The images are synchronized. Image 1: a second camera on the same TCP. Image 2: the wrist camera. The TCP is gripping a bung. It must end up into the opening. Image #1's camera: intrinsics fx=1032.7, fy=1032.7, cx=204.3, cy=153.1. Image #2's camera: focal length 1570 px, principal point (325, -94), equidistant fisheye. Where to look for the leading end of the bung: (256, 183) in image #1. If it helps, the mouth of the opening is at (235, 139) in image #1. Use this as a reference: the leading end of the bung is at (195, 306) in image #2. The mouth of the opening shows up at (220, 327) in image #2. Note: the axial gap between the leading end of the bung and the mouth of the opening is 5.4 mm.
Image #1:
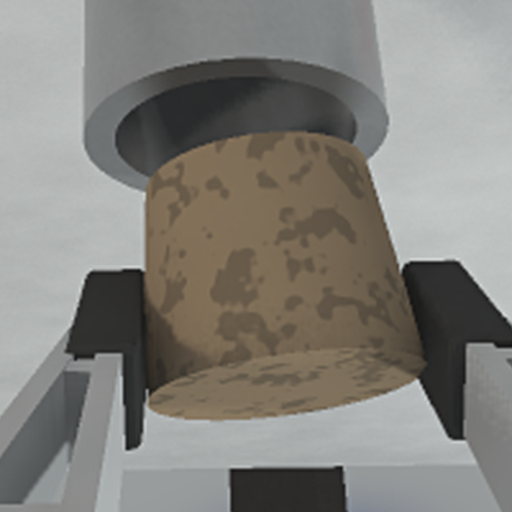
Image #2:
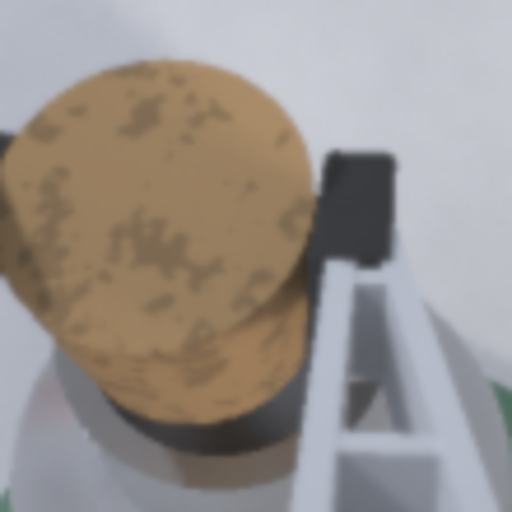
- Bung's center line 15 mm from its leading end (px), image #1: (276, 316)
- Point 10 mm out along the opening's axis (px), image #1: (240, 222)
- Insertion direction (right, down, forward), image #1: [-0.04, -0.89, 0.45]
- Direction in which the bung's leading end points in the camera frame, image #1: [-0.11, -0.90, 0.43]
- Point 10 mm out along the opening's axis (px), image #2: (210, 289)
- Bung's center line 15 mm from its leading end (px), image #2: (165, 237)
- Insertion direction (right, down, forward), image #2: [0.03, 0.59, 0.80]
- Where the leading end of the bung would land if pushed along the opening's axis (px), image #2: (201, 326)
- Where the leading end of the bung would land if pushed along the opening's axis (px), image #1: (253, 139)
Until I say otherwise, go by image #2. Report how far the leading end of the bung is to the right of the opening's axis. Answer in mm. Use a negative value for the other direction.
-1.8
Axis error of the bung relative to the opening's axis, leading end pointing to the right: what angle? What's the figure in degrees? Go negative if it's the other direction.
3
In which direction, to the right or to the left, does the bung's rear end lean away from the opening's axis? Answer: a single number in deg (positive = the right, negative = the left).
-3
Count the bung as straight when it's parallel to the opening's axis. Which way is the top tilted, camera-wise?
Away from the camera.
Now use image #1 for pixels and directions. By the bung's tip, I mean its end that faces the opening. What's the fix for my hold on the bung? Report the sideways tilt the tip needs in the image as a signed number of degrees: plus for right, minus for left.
4°
